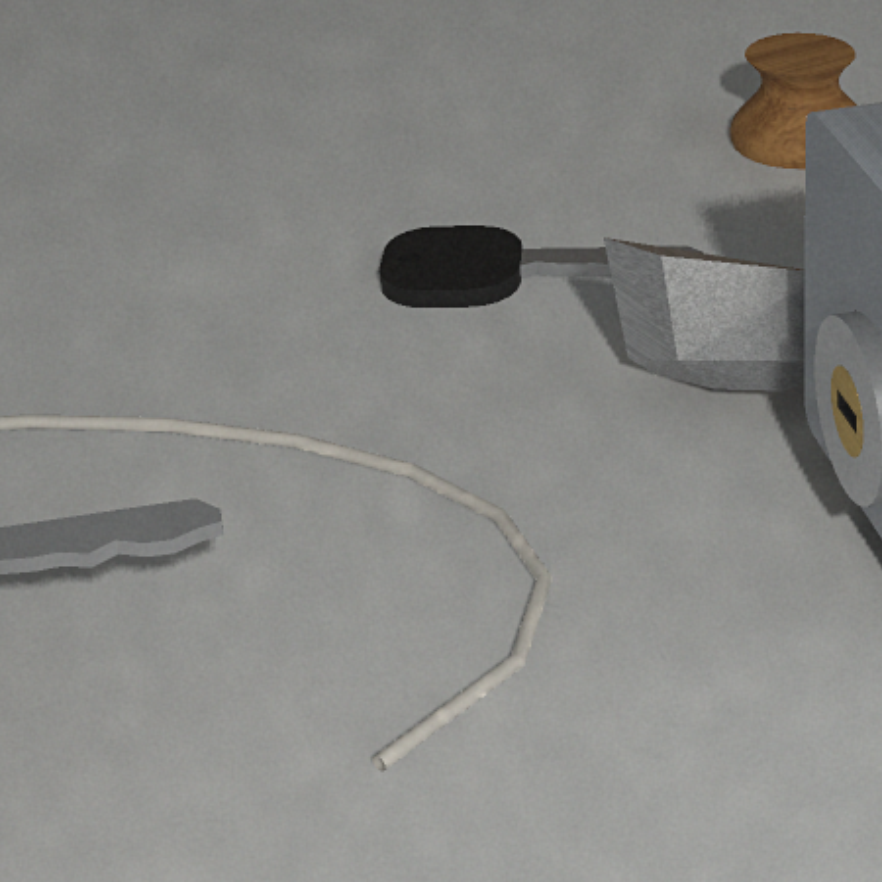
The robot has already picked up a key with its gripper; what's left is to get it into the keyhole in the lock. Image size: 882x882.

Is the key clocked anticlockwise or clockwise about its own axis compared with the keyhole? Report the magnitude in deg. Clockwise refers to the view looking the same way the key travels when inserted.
12 degrees clockwise

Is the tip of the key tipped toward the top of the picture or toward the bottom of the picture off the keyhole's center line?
down

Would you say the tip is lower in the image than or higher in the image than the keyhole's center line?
higher

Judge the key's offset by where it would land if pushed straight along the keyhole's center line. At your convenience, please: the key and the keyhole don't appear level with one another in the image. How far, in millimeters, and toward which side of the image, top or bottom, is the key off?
Toward the top, 0.6 mm

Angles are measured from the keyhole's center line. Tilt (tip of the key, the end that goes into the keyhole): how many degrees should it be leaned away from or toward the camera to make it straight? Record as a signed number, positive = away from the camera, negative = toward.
3°

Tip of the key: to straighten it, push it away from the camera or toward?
Away

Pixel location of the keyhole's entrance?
(847, 411)

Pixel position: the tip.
(222, 521)

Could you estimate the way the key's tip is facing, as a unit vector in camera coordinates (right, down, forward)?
[0.95, -0.14, 0.26]

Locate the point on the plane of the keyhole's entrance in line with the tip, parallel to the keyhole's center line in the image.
(847, 406)

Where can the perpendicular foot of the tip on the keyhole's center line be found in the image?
(222, 526)
